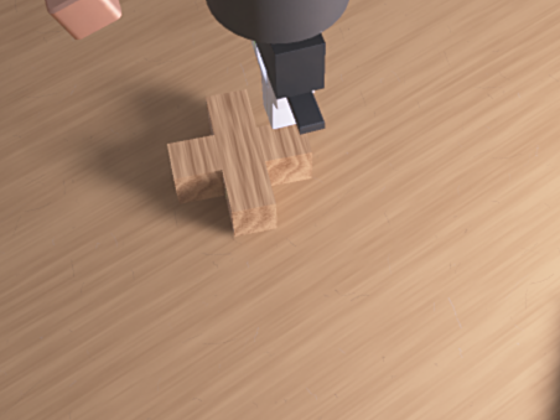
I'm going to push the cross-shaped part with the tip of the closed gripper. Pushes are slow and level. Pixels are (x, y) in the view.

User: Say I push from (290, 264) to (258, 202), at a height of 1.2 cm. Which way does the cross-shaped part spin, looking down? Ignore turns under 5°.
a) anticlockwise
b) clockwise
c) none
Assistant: c
